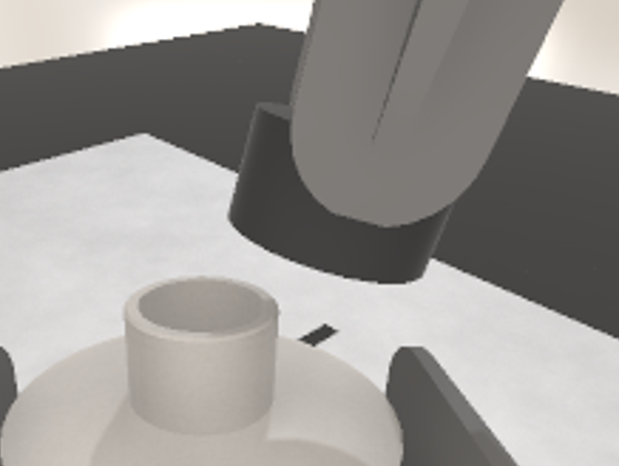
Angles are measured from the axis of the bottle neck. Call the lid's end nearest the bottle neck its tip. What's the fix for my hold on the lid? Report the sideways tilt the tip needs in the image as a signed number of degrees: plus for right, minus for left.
13°
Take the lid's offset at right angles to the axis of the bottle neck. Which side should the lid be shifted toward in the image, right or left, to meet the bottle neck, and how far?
Left, 17.7 mm
